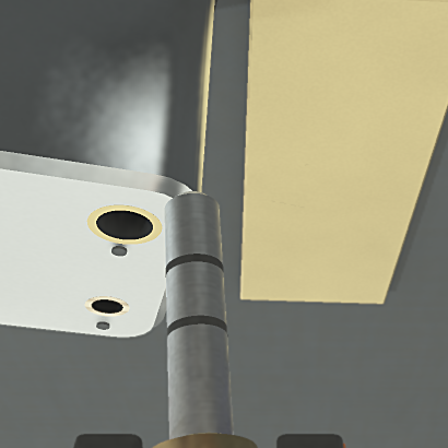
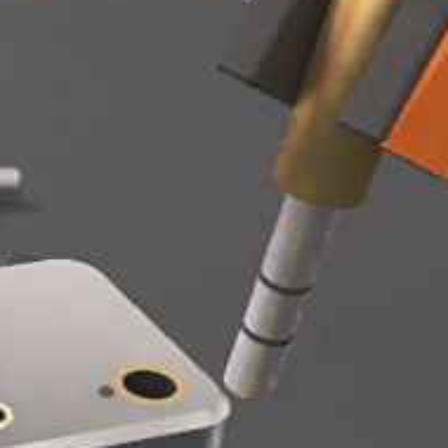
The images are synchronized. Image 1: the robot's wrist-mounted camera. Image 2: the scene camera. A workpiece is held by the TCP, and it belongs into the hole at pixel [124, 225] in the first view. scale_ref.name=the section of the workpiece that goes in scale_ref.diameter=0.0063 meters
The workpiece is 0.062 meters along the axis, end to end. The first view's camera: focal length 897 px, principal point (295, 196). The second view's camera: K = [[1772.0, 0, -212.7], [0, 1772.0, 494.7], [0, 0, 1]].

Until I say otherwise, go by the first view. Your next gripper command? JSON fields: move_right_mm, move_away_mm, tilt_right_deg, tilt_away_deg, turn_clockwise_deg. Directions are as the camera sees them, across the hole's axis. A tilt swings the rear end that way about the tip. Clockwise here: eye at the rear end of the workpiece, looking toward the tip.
{"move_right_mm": -7.7, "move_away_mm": 9.3, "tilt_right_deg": -5, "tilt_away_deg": 2, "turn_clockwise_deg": 0}
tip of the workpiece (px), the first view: (191, 202)
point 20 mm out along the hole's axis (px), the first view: (106, 375)
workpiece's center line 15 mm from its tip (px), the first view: (196, 316)
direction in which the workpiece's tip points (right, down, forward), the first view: [-0.10, -0.82, 0.57]
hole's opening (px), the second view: (149, 384)
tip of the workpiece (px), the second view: (246, 389)
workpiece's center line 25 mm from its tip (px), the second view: (306, 221)
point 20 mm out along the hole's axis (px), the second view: (176, 247)
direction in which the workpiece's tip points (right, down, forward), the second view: [-0.12, 0.76, 0.64]
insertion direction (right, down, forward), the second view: [-0.04, 0.81, 0.59]
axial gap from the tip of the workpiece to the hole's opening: 1.6 mm
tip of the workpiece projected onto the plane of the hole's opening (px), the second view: (243, 400)
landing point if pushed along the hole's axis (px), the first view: (192, 190)
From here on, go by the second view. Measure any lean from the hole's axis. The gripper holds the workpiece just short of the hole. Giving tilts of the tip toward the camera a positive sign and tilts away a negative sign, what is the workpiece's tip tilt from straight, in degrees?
-3°
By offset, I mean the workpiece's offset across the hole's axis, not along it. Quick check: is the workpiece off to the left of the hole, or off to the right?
It's off to the right.
